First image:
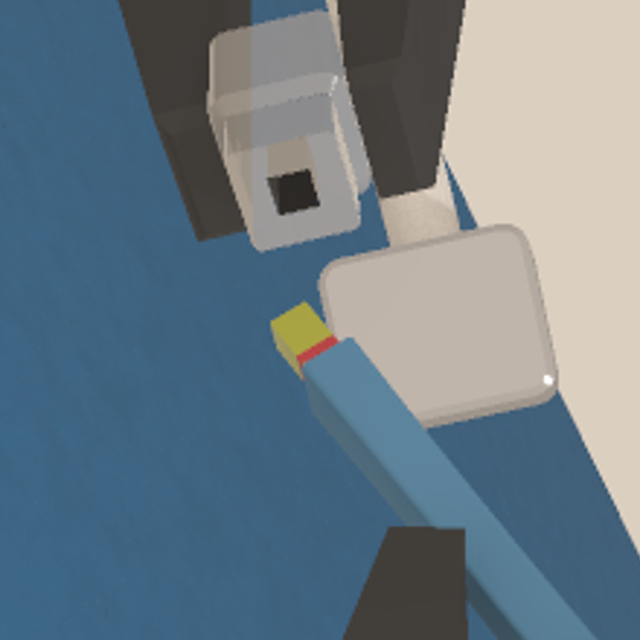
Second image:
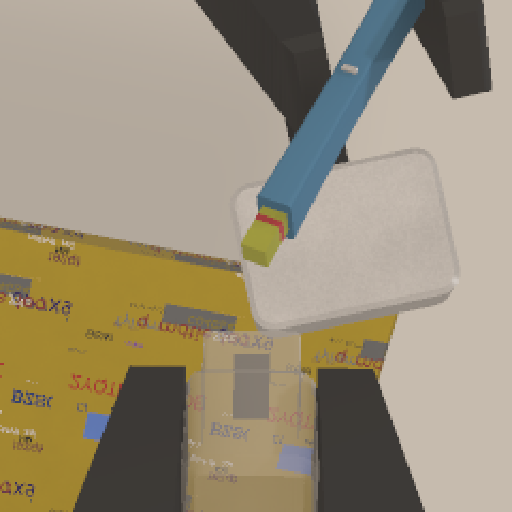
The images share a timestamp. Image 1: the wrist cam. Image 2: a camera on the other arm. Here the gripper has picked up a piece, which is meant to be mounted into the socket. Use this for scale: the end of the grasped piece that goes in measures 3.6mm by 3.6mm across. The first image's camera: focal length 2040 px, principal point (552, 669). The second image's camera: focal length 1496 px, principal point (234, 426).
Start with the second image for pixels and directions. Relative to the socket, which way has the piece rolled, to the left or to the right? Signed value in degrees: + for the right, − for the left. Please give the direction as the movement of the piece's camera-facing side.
-1.0

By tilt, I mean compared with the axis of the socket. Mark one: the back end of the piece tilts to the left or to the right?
right

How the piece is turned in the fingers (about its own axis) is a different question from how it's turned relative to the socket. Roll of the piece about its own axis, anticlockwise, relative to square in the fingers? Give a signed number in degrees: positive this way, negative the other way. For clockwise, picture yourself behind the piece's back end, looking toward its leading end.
2.6

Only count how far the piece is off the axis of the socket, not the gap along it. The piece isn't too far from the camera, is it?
Yes, it is.

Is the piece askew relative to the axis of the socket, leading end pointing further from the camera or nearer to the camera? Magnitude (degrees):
23.5° further

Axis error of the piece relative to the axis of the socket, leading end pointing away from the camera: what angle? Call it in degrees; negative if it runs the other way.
23.5
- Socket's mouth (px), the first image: (293, 192)
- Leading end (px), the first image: (290, 323)
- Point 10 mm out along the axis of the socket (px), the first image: (296, 247)
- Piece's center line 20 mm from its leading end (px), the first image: (423, 488)
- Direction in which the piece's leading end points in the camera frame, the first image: [-0.58, -0.72, 0.37]
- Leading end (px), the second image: (254, 255)
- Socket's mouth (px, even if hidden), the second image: (251, 368)
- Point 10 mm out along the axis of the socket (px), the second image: (252, 316)
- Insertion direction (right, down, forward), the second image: [-0.02, 0.65, -0.76]
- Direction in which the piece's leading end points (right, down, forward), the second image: [-0.44, 0.81, -0.39]
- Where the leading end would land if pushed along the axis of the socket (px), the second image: (251, 398)
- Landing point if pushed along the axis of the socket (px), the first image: (282, 152)

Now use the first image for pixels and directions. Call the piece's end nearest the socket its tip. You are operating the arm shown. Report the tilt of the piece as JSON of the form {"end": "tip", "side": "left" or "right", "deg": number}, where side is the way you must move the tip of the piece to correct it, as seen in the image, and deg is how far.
{"end": "tip", "side": "right", "deg": 29.8}

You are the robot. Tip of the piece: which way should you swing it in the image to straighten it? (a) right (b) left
a
